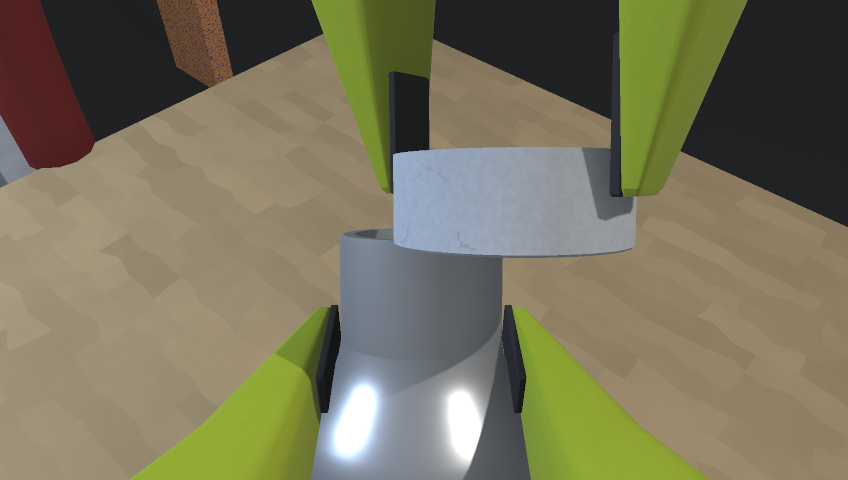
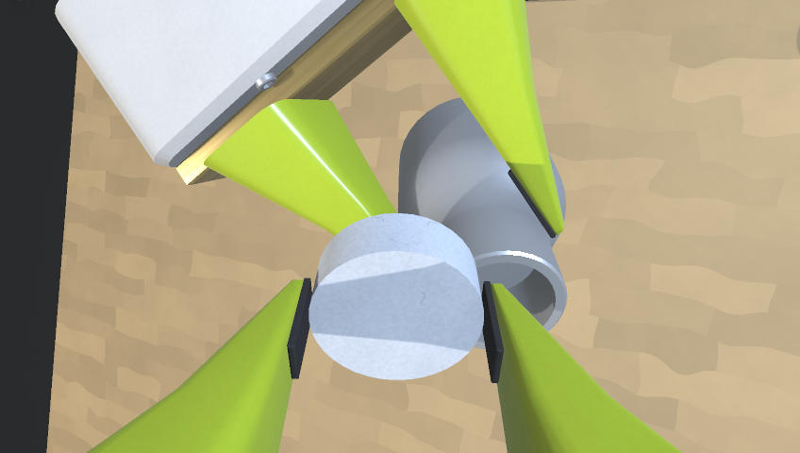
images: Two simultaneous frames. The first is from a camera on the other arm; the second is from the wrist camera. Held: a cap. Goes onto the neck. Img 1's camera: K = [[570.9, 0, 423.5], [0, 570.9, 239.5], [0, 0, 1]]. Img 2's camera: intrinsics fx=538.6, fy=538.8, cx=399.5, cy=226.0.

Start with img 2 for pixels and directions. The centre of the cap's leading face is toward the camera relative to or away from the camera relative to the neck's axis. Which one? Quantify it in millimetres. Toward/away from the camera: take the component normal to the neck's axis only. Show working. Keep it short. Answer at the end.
Img 2: leading end at [397, 279], neck at [500, 305]
Img 1: leading end at [510, 243], neck at [421, 233]
Let g be the gap along the axis, d the offset away from img 2's camera, and s the offset to the right in img 2
s ≈ -20.8 mm
In img 2 it looks -8.9 mm out along the axis: 0.68 g + 0.72 d + 0.09 s = -8.9
In img 1 it looks -1.4 mm out along the axis: 1.0 g + 0.07 d + 0.04 s = -1.4
Solving: g = 0.1 mm, d = -9.9 mm
Final answer: toward, 9.9 mm

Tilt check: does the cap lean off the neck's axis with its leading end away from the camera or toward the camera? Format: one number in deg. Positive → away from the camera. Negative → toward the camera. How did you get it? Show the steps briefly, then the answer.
If it were straight, the cap would be seen about 40° from end-on
It's seen about 40° from end-on
Its rear end leans 40 - 40 = 0°
Final answer: 0

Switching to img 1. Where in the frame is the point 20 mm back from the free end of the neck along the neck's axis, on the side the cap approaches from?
[421, 115]

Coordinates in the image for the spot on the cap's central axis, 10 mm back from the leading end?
[511, 171]

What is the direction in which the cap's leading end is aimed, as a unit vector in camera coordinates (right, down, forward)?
[0.00, 1.00, 0.09]

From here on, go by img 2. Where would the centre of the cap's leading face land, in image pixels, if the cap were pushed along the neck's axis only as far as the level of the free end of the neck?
[397, 278]

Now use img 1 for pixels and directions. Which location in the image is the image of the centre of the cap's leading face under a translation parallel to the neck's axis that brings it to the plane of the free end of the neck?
[510, 244]
